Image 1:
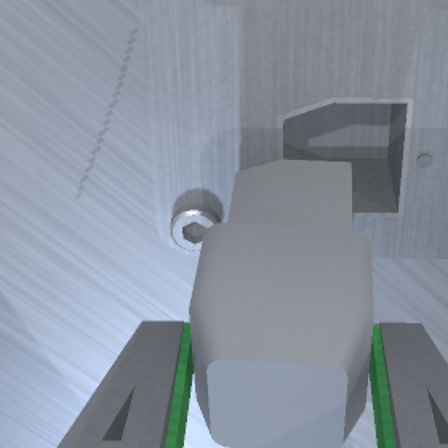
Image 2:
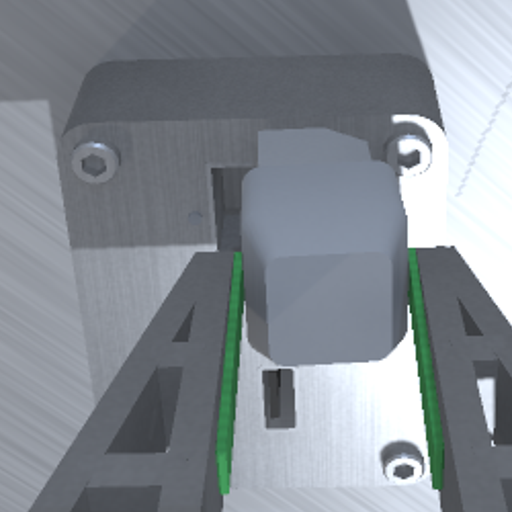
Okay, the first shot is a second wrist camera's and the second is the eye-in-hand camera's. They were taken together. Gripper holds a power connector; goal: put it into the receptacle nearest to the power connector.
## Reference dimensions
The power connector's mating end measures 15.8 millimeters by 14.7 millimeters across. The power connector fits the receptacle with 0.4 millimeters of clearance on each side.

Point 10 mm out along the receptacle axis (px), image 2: (267,260)
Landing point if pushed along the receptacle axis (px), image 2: (313,175)
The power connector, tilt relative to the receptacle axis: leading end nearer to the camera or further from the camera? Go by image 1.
Nearer
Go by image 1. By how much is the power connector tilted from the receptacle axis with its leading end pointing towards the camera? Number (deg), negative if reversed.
+6
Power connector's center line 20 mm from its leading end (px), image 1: (283,323)
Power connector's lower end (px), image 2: (314,179)
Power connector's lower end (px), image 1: (292,206)
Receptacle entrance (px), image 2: (269,215)
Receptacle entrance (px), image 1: (342,159)
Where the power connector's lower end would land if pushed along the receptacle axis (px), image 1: (292,201)
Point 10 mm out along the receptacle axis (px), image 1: (347,203)
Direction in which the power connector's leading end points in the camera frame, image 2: [-0.05, -0.34, 0.94]
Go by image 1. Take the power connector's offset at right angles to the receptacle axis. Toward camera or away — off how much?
6.1 mm away from the camera.
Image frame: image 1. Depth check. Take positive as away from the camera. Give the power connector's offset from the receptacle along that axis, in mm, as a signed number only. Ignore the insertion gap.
+6.1
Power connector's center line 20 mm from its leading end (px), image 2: (323,257)
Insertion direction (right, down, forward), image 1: [0.00, -0.47, 0.88]
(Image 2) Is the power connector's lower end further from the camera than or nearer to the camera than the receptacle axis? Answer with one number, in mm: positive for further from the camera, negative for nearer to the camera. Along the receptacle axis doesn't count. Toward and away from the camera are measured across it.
-6.9
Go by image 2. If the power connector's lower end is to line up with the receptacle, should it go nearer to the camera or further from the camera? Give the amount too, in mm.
6.9 mm further
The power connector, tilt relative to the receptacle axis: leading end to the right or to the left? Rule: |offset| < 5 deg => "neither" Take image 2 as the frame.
neither
